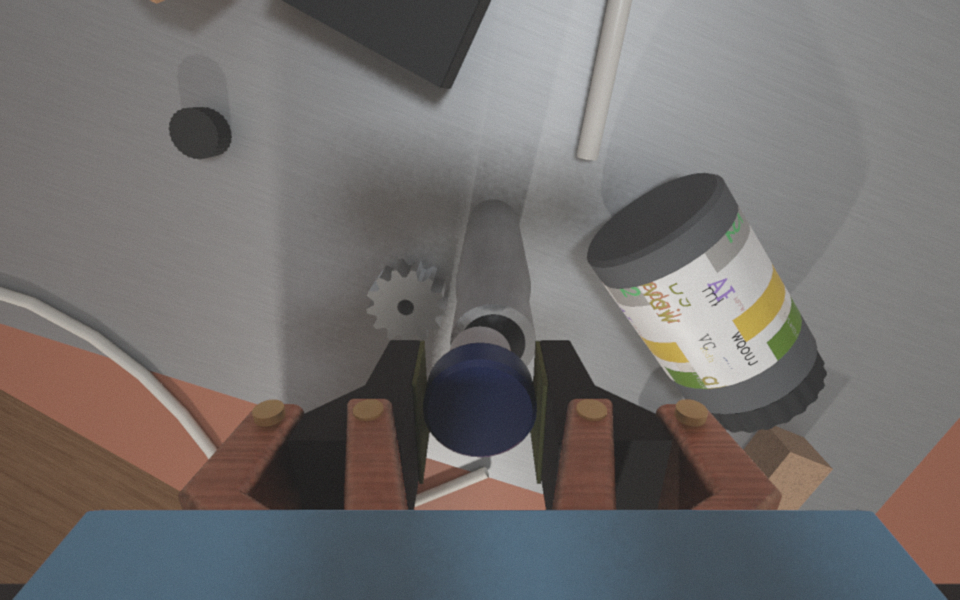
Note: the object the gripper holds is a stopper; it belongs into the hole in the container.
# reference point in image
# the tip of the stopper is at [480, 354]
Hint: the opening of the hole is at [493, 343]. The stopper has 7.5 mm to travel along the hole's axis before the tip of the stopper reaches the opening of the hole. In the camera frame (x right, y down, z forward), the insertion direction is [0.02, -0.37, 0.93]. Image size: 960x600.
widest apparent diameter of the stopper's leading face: 61 px
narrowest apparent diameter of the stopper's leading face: 55 px
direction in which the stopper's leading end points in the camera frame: [0.00, -0.36, 0.93]
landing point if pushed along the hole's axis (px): [480, 340]
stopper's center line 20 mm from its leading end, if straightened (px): [477, 402]
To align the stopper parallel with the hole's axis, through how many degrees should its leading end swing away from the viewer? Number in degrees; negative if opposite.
-1.0
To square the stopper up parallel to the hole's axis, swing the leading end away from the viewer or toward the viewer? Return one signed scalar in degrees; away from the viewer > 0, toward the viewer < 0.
-1.0
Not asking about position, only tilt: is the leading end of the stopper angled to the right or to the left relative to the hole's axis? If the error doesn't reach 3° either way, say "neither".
neither
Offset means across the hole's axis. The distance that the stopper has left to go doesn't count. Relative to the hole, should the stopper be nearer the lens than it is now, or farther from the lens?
Farther
